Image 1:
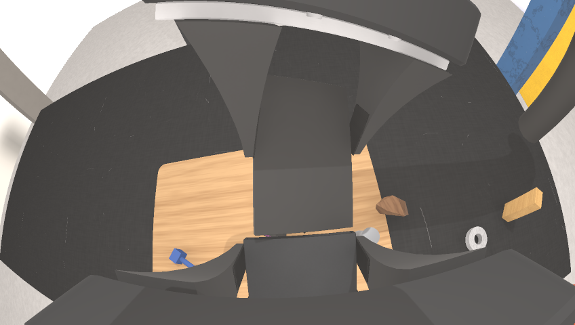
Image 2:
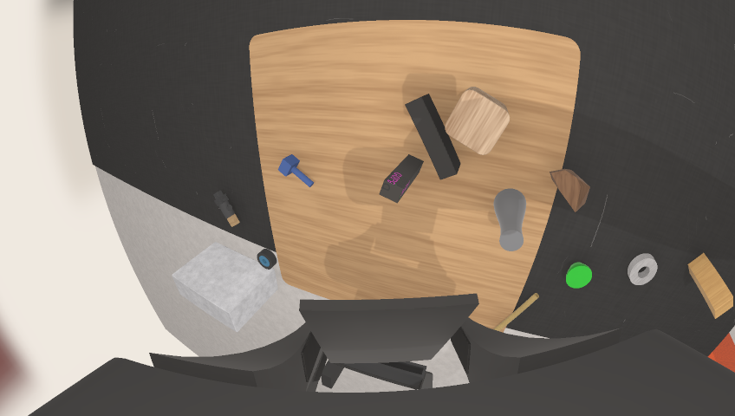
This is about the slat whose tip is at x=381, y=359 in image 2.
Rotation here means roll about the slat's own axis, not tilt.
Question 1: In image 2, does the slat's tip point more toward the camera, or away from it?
Away
